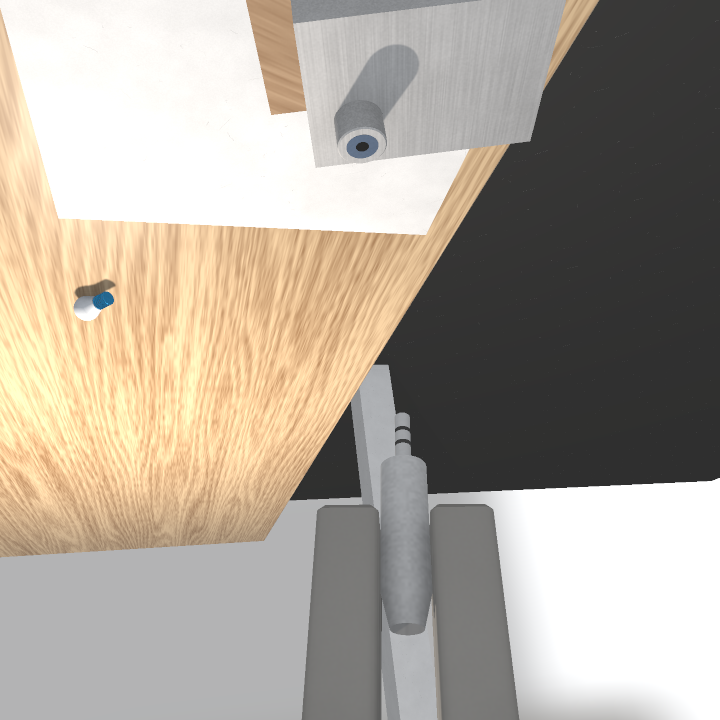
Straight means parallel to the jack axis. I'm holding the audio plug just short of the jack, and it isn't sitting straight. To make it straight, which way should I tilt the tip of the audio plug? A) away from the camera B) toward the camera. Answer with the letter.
B

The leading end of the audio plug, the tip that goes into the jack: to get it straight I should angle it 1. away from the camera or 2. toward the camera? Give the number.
2

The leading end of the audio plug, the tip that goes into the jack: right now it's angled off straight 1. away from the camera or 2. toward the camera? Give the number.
1

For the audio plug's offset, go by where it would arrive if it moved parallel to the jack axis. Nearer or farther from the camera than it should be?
farther

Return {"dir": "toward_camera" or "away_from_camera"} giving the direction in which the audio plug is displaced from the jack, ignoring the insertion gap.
{"dir": "away_from_camera"}

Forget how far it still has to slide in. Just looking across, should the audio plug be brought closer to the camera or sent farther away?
closer

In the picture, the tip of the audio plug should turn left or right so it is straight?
left
